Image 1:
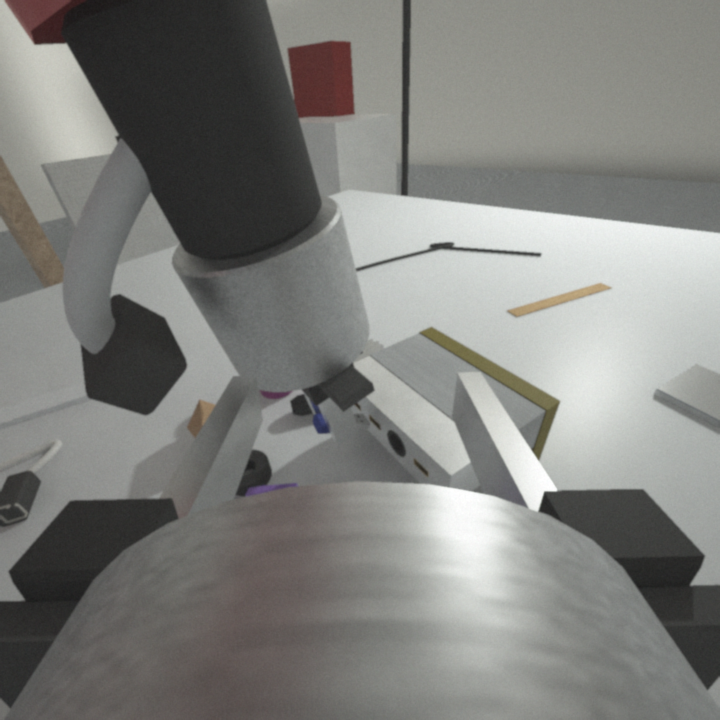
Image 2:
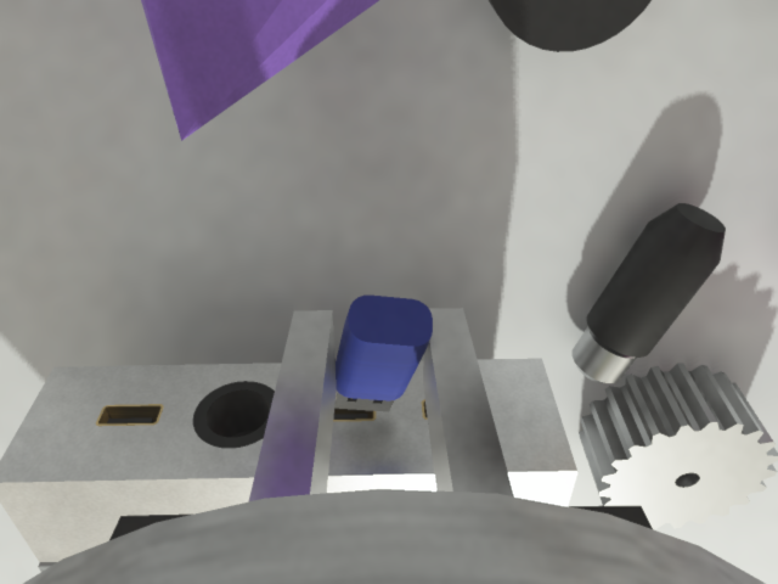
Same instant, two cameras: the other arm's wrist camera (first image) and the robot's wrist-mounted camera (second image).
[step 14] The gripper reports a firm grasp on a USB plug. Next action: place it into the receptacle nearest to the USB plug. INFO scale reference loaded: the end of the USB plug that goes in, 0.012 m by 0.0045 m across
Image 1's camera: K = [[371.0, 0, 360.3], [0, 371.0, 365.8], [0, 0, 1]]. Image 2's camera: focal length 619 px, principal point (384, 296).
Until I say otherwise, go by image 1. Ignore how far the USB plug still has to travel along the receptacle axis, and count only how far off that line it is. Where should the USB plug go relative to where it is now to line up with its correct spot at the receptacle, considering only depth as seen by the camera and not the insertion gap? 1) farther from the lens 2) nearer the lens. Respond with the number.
2

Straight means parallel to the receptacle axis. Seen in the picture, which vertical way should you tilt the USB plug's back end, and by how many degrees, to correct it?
Down, 21°

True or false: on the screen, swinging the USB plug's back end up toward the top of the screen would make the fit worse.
True

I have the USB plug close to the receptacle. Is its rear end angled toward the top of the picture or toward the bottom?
Top

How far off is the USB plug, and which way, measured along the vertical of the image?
4 mm toward the top

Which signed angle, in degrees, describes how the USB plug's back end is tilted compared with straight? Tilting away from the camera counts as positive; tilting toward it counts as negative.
-11°

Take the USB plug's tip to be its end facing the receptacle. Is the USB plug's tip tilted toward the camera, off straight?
No.
